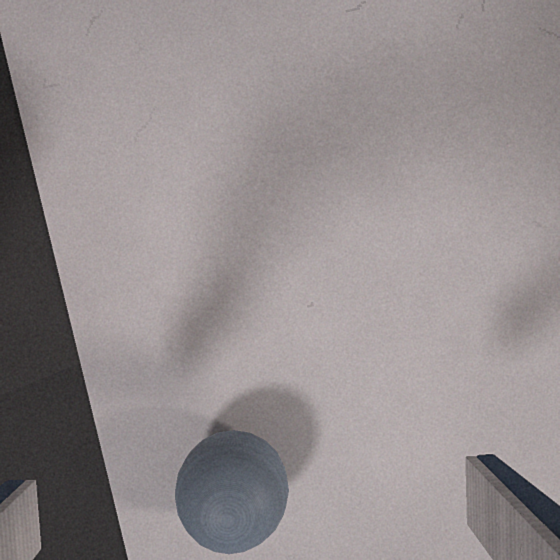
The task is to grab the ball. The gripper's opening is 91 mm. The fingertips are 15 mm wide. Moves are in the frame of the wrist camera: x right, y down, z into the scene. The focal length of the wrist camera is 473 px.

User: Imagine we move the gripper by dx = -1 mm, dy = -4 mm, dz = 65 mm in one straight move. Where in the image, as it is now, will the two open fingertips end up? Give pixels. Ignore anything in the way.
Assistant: (130, 410) and (389, 397)

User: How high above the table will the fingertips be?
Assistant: -12 mm

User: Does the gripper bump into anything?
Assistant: Yes
